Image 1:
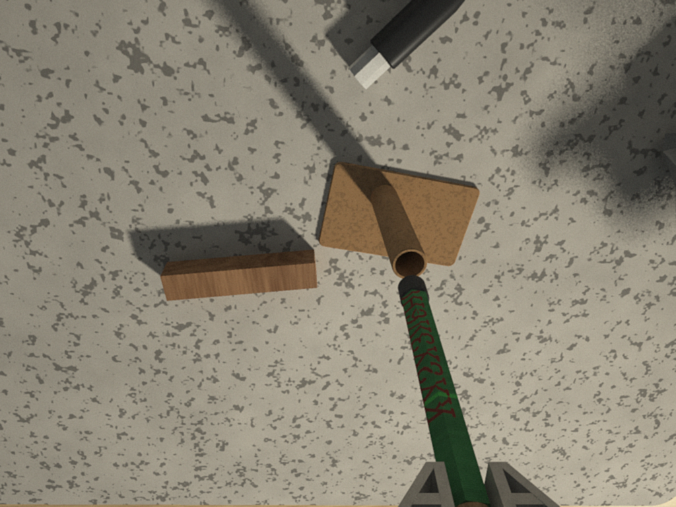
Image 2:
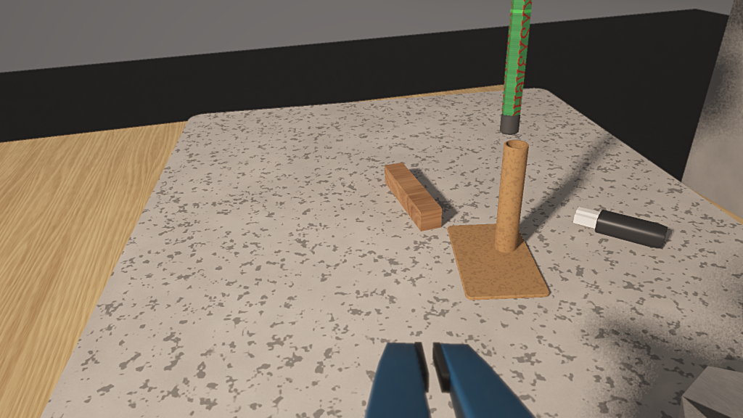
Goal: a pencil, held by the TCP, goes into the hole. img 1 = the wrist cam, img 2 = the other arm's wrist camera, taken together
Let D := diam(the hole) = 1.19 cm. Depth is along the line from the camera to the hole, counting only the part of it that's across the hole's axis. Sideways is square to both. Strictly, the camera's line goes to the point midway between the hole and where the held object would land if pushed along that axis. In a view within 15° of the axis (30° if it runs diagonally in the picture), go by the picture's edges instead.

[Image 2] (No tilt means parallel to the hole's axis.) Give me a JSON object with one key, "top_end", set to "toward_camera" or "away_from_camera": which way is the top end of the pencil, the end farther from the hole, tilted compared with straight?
{"top_end": "away_from_camera"}
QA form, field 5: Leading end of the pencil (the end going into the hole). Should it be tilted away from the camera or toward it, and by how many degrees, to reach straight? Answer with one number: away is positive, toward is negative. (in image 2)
4°
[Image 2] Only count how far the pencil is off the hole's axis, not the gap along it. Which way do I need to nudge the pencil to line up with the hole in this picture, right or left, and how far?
Right, 4.9 mm
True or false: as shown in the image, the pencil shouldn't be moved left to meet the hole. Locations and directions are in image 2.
True
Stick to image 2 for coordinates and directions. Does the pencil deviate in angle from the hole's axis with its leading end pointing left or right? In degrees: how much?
0 degrees
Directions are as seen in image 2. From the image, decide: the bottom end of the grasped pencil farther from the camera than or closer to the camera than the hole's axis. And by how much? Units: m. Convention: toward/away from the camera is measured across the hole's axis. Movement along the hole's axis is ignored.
0.0021 m closer
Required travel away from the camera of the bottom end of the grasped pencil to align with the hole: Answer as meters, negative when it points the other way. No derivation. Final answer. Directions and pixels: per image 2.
0.0021
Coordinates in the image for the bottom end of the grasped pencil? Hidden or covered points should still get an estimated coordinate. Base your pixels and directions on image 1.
[411, 285]
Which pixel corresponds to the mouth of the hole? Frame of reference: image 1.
[409, 264]
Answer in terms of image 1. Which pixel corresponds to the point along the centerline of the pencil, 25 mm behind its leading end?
[420, 321]
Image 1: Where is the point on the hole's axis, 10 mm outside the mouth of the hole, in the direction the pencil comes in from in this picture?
[414, 277]
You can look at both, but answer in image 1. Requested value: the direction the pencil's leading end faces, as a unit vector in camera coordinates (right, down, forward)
[0.00, -0.45, 0.89]
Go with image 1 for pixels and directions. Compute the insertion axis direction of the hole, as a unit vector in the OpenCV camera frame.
[-0.06, -0.47, 0.88]
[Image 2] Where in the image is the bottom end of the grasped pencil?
[509, 132]
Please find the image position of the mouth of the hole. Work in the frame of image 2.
[516, 144]
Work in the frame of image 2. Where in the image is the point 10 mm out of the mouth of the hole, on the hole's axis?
[518, 128]
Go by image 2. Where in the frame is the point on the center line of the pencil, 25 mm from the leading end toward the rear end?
[513, 89]
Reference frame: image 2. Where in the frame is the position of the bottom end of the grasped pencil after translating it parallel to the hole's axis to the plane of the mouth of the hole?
[507, 144]
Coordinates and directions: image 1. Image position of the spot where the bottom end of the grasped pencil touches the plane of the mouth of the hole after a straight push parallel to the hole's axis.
[407, 275]
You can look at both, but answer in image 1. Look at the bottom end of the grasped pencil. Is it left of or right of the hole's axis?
left
